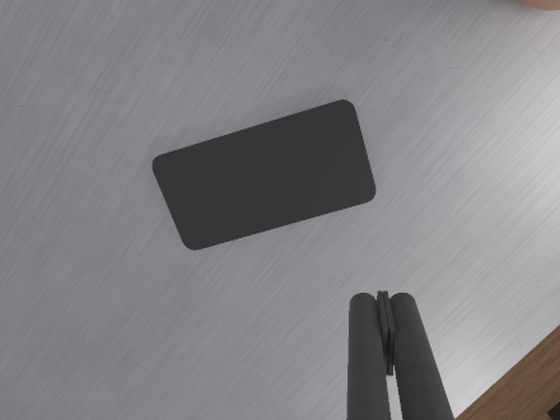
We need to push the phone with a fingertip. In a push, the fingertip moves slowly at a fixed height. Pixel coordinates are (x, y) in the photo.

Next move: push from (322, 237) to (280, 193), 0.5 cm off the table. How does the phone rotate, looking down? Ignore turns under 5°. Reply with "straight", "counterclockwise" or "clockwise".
straight
